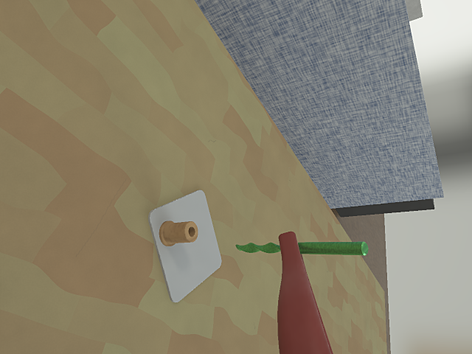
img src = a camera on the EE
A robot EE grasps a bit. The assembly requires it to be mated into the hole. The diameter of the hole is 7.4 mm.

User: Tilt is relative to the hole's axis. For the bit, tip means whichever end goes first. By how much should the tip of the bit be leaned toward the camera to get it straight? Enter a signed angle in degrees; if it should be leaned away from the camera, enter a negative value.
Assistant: 14°
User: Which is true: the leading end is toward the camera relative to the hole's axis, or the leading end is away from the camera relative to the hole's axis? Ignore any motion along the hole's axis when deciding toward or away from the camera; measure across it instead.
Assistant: Toward
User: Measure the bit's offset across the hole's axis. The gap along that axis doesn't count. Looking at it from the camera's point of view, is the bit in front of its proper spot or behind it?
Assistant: front
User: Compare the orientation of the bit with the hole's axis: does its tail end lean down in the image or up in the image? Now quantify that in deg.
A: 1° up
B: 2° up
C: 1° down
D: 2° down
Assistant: D
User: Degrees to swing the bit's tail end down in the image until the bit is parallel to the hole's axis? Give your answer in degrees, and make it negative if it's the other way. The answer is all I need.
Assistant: -2
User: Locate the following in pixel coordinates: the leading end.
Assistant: (238, 247)
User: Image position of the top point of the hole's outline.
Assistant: (191, 226)
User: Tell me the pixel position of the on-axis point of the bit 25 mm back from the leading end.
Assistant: (269, 247)
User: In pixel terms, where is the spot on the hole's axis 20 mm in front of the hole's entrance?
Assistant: (214, 229)
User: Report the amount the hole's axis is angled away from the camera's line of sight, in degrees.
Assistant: 51°
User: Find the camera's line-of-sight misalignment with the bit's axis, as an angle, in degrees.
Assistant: 45°
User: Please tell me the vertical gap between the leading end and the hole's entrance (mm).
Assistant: 49.1 mm
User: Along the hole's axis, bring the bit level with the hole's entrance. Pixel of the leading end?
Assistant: (178, 250)
